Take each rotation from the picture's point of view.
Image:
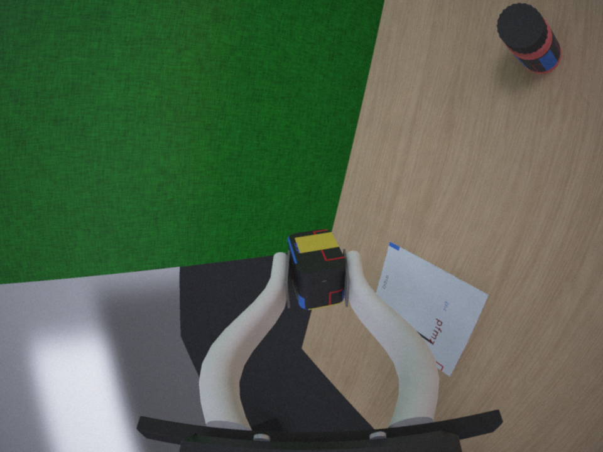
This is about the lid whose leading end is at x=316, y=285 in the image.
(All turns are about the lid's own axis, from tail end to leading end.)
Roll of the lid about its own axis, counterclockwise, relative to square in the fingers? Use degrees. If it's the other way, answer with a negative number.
+13
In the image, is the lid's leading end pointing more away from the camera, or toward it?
Away
